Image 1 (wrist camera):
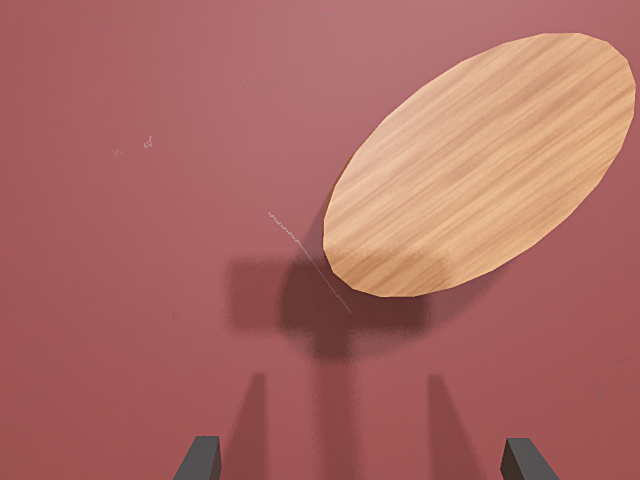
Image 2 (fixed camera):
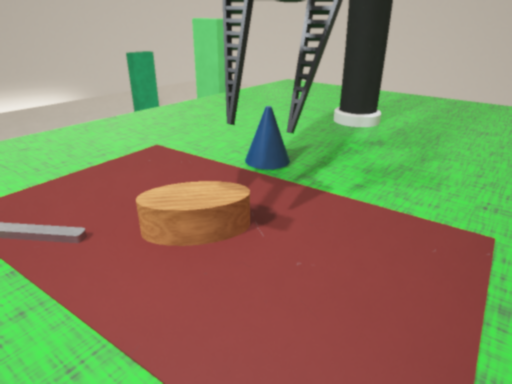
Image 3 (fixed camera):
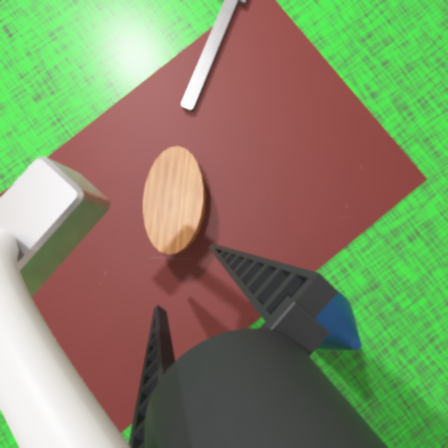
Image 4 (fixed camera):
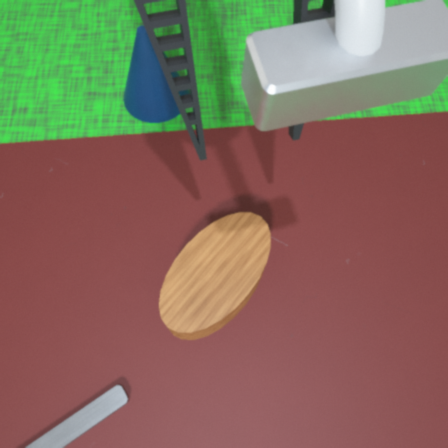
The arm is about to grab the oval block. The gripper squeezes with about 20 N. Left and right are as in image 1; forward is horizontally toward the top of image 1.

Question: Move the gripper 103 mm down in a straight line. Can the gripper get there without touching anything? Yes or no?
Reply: No
